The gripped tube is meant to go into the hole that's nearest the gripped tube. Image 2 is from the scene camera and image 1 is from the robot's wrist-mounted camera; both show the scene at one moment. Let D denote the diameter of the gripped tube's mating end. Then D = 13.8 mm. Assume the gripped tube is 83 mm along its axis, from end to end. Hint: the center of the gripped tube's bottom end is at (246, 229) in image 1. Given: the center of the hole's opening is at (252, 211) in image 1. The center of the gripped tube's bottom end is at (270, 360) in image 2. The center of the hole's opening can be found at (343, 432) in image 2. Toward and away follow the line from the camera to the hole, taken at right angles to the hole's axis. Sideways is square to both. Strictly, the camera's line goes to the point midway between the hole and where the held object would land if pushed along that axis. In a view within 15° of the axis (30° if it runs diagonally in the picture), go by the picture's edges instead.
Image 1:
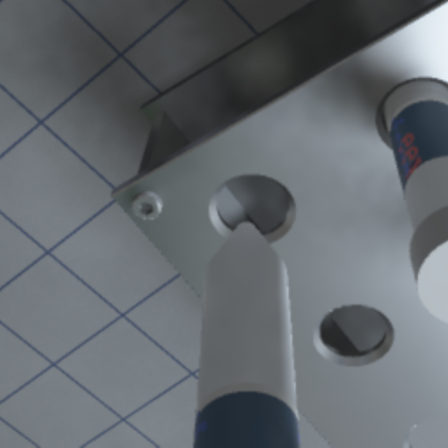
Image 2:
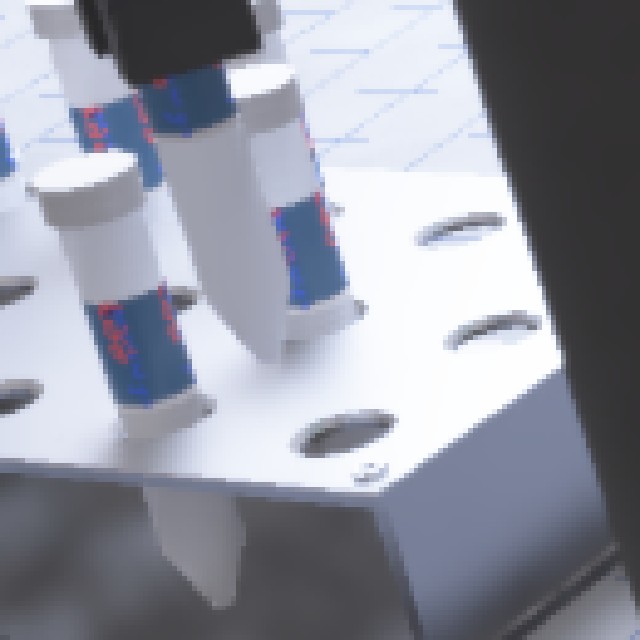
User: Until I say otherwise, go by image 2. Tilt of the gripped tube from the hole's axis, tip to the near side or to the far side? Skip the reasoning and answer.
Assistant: Near side
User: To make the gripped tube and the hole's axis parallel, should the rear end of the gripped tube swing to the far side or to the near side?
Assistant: Near side
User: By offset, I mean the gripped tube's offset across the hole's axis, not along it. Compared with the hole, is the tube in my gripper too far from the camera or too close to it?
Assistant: It's too close to the camera.
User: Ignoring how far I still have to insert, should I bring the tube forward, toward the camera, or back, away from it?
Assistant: I should bring it back.
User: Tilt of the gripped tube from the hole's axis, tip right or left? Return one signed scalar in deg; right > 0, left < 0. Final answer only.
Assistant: 0.4
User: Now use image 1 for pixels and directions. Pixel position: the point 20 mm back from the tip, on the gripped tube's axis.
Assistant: (246, 308)
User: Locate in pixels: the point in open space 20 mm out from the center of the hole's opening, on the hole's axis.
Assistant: (248, 277)
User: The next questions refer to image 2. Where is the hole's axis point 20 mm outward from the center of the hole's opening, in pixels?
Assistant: (311, 325)
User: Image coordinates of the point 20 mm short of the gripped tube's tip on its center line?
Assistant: (234, 248)
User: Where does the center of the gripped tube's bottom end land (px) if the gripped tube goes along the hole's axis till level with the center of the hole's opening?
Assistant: (297, 449)
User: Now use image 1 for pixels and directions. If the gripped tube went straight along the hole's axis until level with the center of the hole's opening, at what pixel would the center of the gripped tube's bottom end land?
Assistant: (249, 178)
